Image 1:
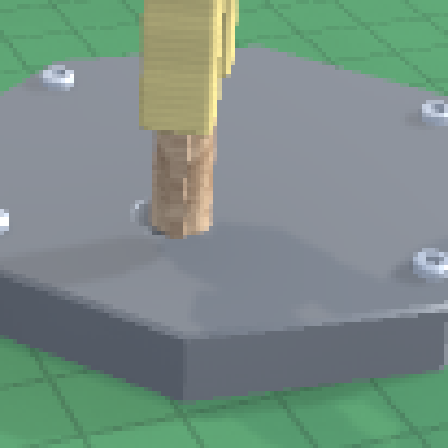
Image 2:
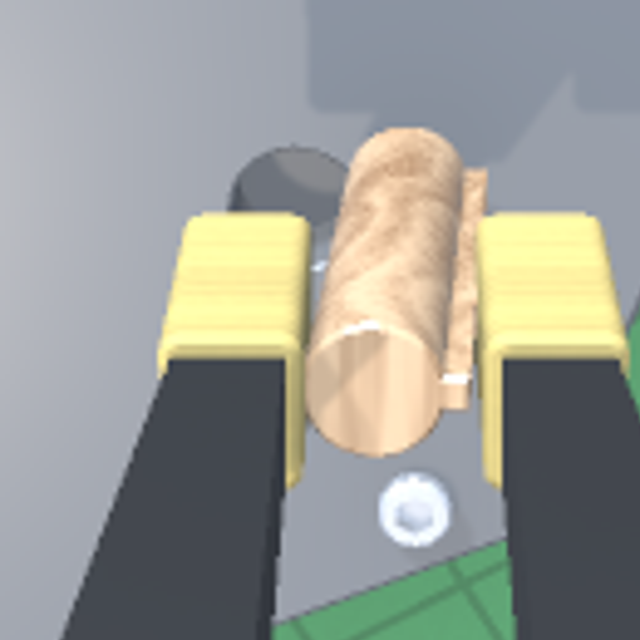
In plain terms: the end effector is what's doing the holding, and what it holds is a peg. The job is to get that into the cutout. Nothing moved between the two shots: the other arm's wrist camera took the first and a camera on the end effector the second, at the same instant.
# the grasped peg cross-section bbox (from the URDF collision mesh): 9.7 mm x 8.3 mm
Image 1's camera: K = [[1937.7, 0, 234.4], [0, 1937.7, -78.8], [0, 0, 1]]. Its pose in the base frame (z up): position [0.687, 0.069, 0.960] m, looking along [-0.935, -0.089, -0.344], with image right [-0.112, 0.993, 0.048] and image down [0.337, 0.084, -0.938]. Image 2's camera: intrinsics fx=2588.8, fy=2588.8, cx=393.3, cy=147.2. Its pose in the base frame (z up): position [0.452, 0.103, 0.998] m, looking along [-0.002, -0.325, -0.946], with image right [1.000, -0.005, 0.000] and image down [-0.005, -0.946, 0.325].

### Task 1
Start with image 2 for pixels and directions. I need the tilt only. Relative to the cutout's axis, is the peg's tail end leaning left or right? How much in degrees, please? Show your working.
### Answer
Tip at (407, 182)
30 mm back along its center line: (379, 355)
If it were straight, that would be at (410, 355)
The difference has a component of 31.1 px left
At about 17.07 px/mm, that's 31.1 / 17.07 = 1.8 mm
Its tail end leans asin(1.8 / 30) = 3° that way, so its tip points right
Final answer: 3° left

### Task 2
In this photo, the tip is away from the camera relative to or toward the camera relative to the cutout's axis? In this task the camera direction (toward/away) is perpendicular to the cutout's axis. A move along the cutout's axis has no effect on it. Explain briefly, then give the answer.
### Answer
Image 2: tip at (407, 182), cutout at (295, 210)
Image 1: tip at (180, 223), cutout at (165, 213)
Let g be the gap along the axis, d the offset away from image 2's camera, and s the offset to the right in image 2
s ≈ 7.8 mm
In image 2 it looks -2.7 mm out along the axis: 0.35 g + 0.93 d - 0.06 s = -2.7
In image 1 it looks -1.3 mm out along the axis: 0.88 g + 0.09 d - 0.47 s = -1.3
Solving: g = 3.1 mm, d = -3.5 mm
Final answer: toward

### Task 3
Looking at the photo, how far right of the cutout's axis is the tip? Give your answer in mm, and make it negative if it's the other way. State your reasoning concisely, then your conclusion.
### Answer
Tip at (407, 182), cutout at (295, 210)
Gap along the axis ≈ 3.1 mm
Pushed straight in, it lands at (407, 167)
Its miss has a component of 110.3 px right
Scale that way ≈ 14.11 px/mm
Offset = 110.3 / 14.11 = 7.8 mm
Final answer: 7.8

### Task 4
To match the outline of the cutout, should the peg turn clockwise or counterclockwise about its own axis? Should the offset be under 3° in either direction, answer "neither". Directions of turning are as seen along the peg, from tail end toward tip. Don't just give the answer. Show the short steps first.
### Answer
Across its tip, its midline runs from (338, 180) to (477, 183)
Matched to the cutout, that would run from (338, 181) to (477, 183)
So it's rolled about 0°
Final answer: neither
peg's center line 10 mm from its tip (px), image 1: (183, 155)
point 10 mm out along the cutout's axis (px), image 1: (167, 149)
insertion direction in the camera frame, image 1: [-0.05, 0.94, 0.34]
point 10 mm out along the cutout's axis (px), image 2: (289, 262)
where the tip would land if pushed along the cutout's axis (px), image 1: (179, 243)

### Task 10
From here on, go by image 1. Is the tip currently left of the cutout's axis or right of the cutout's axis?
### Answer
right

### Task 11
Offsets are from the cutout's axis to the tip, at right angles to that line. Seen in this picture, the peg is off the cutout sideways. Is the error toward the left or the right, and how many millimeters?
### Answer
Toward the right, 2.2 mm
